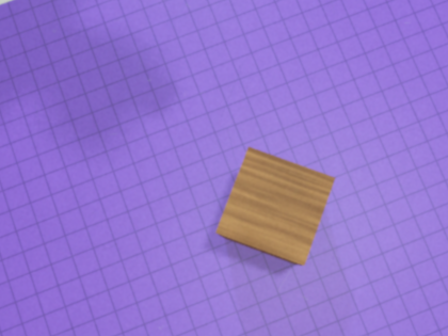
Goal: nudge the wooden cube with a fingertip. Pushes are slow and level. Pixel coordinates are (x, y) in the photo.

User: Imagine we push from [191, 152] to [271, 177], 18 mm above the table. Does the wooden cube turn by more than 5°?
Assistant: Yes
